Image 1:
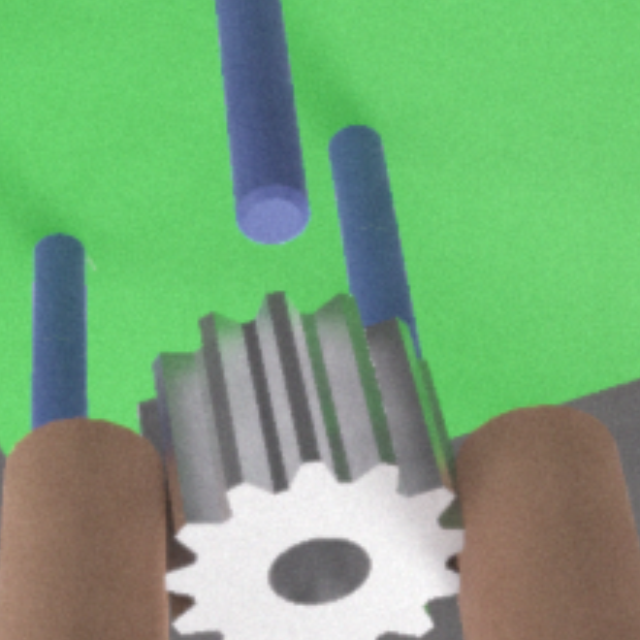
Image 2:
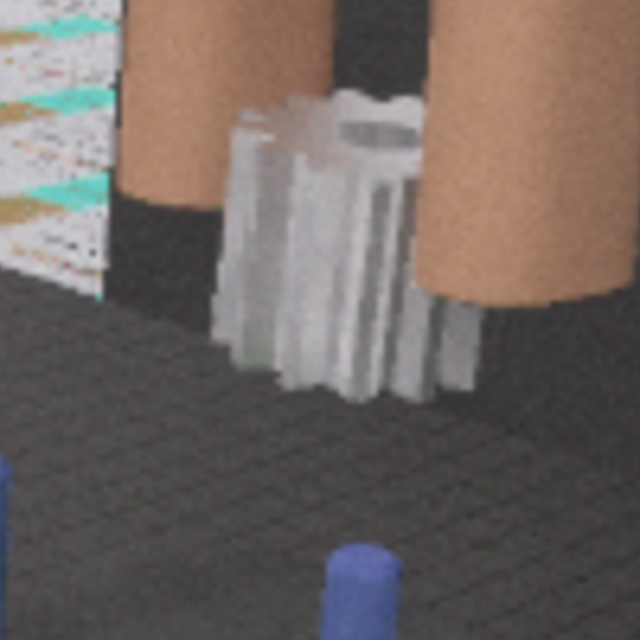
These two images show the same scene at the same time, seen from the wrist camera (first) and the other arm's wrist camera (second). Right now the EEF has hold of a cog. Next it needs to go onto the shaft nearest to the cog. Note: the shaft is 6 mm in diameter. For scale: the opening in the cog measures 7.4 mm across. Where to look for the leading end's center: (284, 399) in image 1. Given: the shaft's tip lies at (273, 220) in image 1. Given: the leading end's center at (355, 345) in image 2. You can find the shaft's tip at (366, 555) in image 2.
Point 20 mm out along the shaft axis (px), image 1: (293, 390)
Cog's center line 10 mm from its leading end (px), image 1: (304, 497)
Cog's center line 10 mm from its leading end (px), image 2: (370, 223)
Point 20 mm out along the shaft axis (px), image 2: (389, 315)
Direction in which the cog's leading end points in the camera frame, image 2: [-0.09, 0.94, 0.33]
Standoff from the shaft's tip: 17.9 mm
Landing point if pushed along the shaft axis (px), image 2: (335, 560)
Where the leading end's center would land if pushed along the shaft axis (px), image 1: (267, 249)

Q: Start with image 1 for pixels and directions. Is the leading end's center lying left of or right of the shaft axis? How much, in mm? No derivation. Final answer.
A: 0.8 mm left

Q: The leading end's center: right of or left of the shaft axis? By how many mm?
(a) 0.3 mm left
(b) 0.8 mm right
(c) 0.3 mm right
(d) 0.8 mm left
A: d

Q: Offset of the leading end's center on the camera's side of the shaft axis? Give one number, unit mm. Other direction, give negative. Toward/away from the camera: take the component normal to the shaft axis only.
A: -2.8

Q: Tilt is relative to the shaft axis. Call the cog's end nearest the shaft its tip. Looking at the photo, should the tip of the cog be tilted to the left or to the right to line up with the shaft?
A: To the right.

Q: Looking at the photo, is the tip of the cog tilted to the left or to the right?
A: To the left.

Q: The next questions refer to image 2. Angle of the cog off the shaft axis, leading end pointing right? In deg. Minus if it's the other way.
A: -2

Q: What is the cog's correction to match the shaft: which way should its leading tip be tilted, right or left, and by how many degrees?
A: Right, 2 degrees
